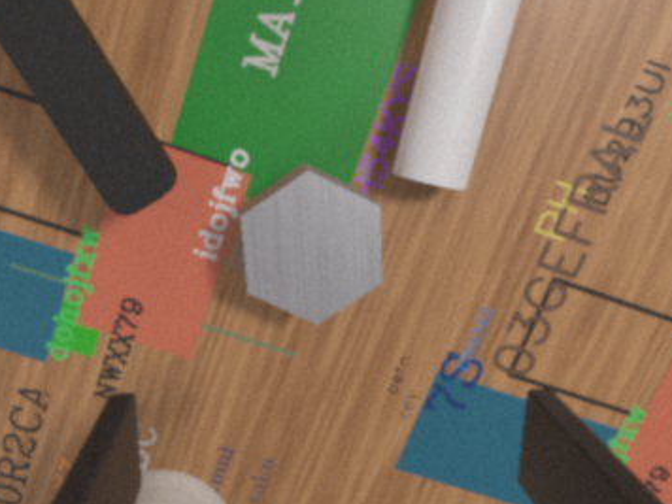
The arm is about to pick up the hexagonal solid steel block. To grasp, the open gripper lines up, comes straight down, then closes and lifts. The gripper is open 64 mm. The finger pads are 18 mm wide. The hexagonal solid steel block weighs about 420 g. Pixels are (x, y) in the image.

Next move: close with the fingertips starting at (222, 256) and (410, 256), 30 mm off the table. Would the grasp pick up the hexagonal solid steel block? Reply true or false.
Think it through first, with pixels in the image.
Way in: clear.
Between the pads: nothing. They close 2 mm short of it.
Answer: false
